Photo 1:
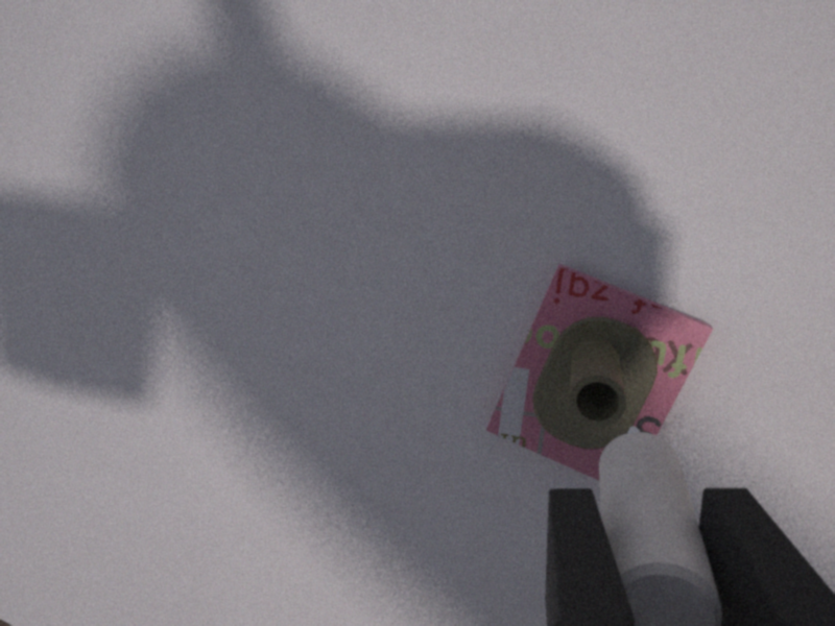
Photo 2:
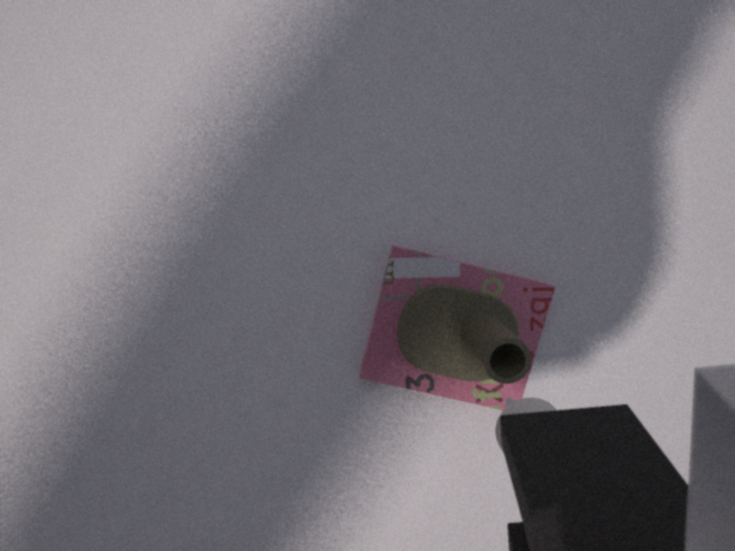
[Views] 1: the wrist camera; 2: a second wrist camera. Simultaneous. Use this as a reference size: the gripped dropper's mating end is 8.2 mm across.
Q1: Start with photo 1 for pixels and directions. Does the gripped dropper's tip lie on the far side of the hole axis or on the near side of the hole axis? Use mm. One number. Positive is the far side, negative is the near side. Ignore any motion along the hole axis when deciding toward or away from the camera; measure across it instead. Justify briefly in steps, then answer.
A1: Photo 1: tip at (633, 430), hole at (597, 401)
Photo 2: tip at (508, 400), hole at (507, 360)
Let g be the gap along the axis, d the offset away from photo 1's camera, and s the offset to the right in photo 1
s ≈ 6.6 mm
In photo 1 it looks 5.9 mm out along the axis: 0.35 g + 0.94 d - 0.06 s = 5.9
In photo 2 it looks 7.0 mm out along the axis: 0.38 g - 0.42 d + 0.82 s = 7.0
Solving: g = 8.2 mm, d = 3.6 mm
So: 3.6
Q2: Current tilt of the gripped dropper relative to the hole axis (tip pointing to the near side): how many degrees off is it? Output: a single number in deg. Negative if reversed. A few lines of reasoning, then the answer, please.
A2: Tip at (633, 430)
50 mm back along its center line: (657, 580)
If it were straight, that would be at (658, 573)
The difference has a component of 6.5 px to the far side
At about 6.59 px/mm, that's 6.5 / 6.59 = 1.0 mm
Its tail end leans asin(1.0 / 50) = 1° that way, so its tip points to the near side
So: 1
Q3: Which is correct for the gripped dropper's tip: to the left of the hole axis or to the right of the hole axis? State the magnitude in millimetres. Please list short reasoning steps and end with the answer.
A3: Tip at (633, 430), hole at (597, 401)
Gap along the axis ≈ 8.0 mm
Pushed straight in, it lands at (630, 415)
Its miss has a component of 31.6 px right
Scale that way ≈ 4.82 px/mm
Offset = 31.6 / 4.82 = 6.6 mm
So: 6.6 mm right
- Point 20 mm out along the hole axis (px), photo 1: (599, 439)
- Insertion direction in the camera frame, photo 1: [0.23, -0.23, 0.95]
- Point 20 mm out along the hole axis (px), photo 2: (532, 387)
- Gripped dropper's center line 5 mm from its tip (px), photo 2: (514, 408)
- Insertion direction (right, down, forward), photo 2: [-0.04, -0.15, 0.99]
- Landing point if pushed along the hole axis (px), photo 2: (499, 389)
